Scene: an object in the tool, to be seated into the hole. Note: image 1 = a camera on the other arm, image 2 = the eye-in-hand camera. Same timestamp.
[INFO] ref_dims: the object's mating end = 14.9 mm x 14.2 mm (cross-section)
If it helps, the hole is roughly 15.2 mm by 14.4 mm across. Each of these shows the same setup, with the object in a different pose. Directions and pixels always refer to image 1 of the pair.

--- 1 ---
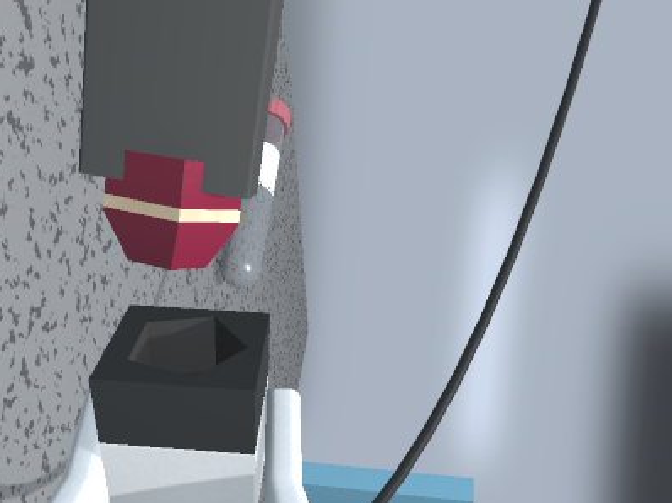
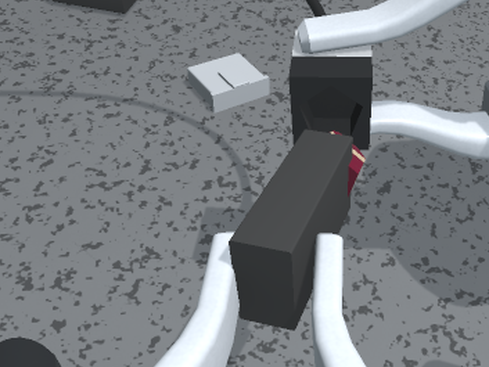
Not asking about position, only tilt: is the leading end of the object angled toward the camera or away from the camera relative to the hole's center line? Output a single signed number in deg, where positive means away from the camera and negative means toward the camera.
-13
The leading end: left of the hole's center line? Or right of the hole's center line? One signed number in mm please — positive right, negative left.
-2
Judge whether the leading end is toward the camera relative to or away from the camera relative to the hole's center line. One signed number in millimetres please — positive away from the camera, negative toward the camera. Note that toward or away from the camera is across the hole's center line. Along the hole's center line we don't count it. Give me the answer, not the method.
-2
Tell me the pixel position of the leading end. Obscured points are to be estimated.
(165, 261)
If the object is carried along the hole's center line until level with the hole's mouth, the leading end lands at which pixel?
(172, 350)
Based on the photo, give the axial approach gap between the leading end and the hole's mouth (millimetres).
12

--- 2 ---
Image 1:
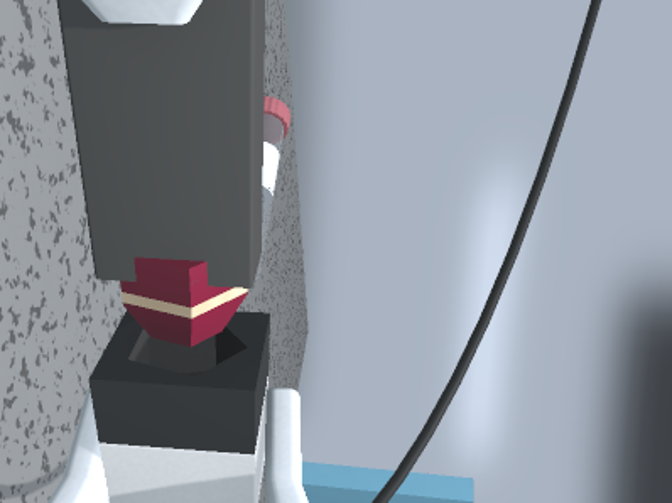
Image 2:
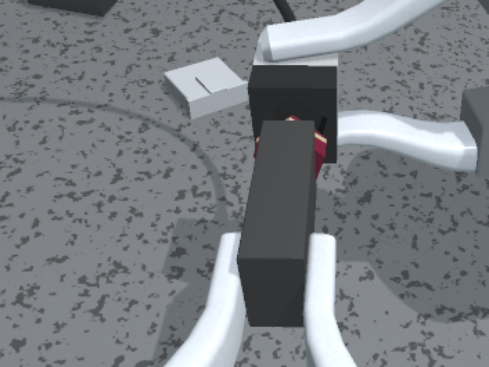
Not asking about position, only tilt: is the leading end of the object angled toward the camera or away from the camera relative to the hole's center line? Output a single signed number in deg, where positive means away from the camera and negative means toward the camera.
0
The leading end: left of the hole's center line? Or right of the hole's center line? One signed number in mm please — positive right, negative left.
0
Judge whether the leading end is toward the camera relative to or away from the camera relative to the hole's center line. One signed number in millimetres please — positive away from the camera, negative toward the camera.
0
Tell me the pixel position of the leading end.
(185, 328)
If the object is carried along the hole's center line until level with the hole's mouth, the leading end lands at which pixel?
(186, 343)
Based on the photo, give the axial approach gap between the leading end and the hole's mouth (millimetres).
2

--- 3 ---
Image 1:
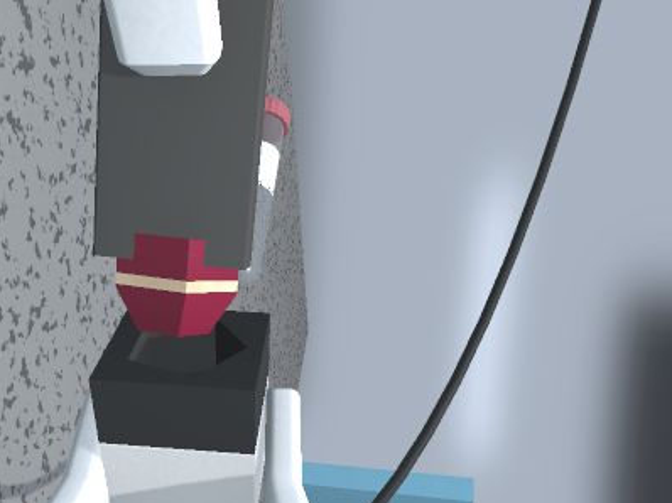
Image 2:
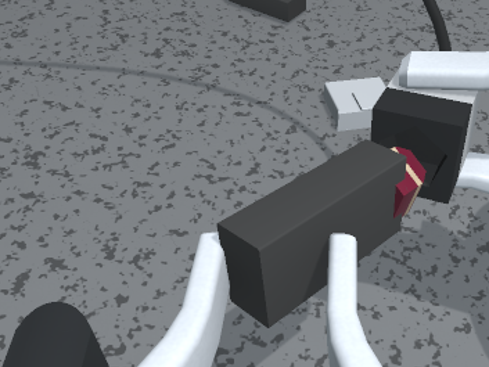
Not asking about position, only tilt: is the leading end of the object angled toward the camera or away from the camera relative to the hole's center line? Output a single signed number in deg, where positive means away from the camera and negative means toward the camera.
-20
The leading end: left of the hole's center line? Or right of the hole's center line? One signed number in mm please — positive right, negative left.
-2
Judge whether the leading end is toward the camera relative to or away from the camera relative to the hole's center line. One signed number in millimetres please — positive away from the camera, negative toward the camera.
0
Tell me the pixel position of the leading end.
(172, 330)
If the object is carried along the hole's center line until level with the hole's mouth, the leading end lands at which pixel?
(172, 342)
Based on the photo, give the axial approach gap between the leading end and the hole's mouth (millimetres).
2

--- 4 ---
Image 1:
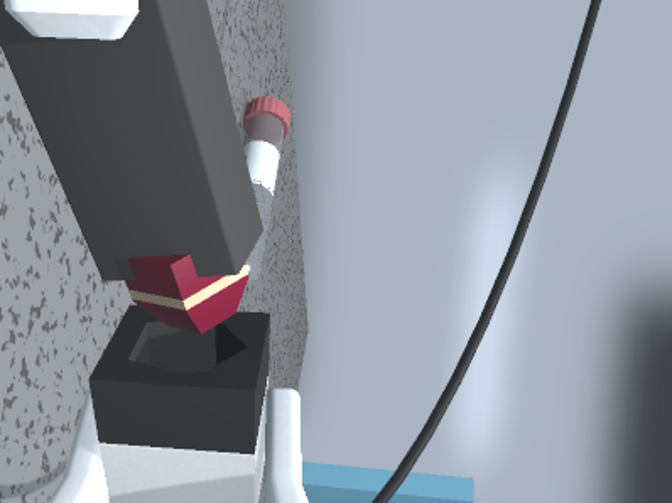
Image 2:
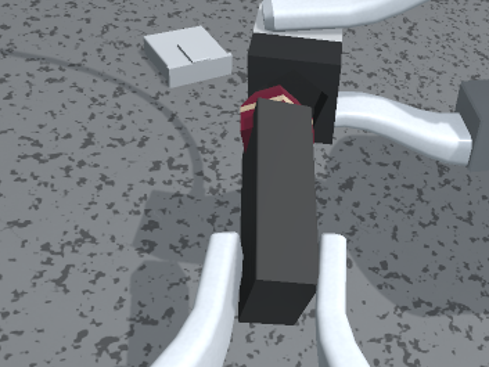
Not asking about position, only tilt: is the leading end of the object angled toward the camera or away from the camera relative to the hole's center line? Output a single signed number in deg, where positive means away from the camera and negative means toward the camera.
3
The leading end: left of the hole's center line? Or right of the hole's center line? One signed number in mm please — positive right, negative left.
2
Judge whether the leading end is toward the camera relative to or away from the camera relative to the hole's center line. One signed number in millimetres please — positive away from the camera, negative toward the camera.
3
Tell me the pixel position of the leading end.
(203, 313)
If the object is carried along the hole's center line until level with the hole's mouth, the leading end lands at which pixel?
(203, 330)
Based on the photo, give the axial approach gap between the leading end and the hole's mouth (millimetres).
2
